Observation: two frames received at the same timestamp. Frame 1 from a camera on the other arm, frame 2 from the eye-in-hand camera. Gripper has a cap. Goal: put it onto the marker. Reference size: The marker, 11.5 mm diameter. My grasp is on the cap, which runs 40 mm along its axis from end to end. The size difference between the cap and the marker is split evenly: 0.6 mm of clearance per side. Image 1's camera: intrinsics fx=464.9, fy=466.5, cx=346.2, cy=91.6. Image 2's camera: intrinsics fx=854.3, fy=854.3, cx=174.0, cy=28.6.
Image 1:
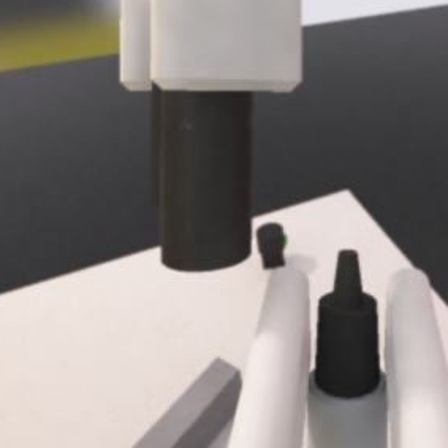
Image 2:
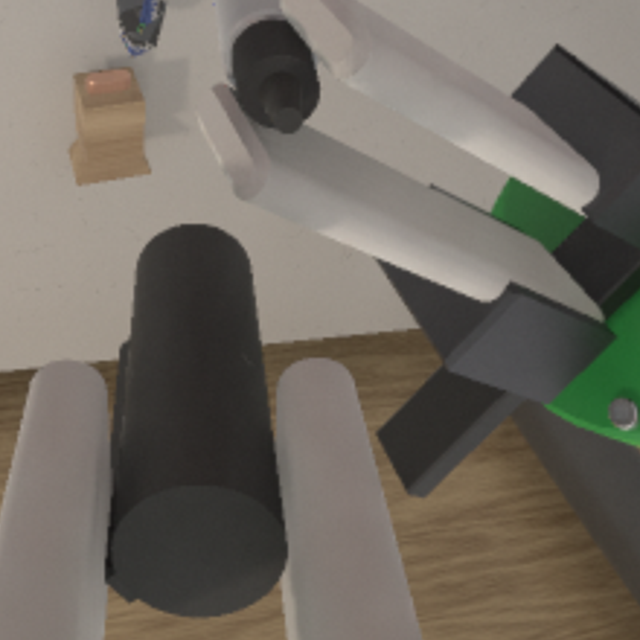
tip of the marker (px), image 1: (348, 252)
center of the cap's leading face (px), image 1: (207, 256)
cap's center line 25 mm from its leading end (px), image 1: (208, 107)
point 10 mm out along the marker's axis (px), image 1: (348, 194)
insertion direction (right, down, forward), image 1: [-0.01, 1.00, 0.00]
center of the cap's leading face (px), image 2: (193, 272)
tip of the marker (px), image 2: (288, 120)
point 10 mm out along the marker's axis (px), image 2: (299, 159)
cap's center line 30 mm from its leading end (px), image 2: (197, 460)
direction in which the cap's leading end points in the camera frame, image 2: [0.01, -0.32, 0.95]
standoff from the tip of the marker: 0.2 mm
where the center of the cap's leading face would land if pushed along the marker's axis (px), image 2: (193, 271)
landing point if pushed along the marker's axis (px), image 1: (207, 257)
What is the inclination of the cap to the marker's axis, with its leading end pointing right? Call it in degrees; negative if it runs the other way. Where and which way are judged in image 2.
0
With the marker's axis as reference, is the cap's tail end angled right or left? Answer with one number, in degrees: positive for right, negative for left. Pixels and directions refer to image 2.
0
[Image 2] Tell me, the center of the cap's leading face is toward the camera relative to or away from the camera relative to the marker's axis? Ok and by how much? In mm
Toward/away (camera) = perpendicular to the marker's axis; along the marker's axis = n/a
away, 19.5 mm
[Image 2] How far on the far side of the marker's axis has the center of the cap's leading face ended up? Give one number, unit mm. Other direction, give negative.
19.5
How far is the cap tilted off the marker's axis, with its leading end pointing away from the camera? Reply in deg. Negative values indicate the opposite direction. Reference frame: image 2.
0
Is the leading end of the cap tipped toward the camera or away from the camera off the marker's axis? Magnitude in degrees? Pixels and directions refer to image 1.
0 degrees
